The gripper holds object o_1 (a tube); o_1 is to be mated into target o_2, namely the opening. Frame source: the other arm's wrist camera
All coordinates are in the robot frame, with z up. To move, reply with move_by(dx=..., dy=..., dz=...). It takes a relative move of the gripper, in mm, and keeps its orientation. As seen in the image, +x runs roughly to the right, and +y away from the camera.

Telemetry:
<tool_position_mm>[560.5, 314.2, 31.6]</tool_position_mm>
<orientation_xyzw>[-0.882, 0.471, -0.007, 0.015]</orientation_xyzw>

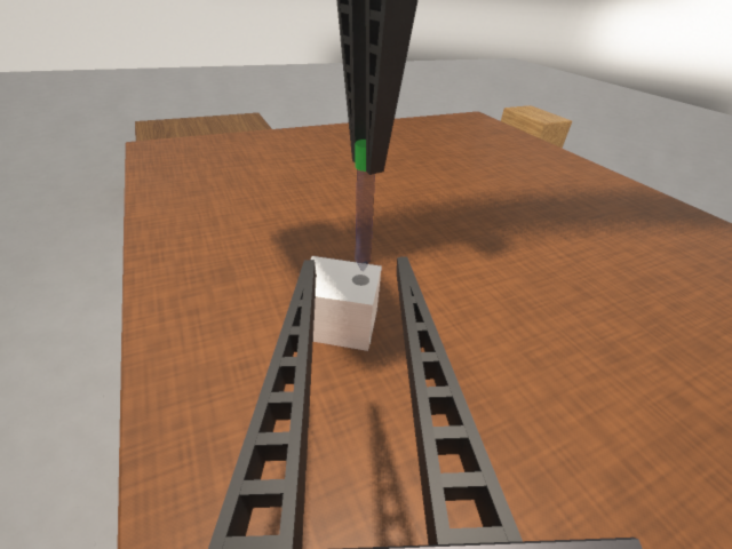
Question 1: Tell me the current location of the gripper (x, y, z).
[560.5, 314.2, 31.6]
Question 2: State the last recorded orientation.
[-0.882, 0.471, -0.007, 0.015]
